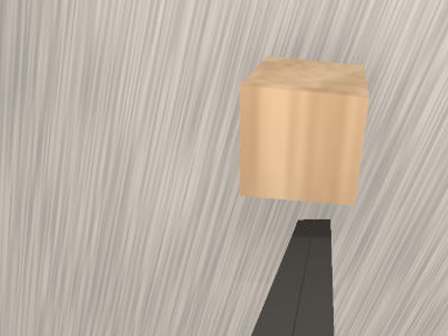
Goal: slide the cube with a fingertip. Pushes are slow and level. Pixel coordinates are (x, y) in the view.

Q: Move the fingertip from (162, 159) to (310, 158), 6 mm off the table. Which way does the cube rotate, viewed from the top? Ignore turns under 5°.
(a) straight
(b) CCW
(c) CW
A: b
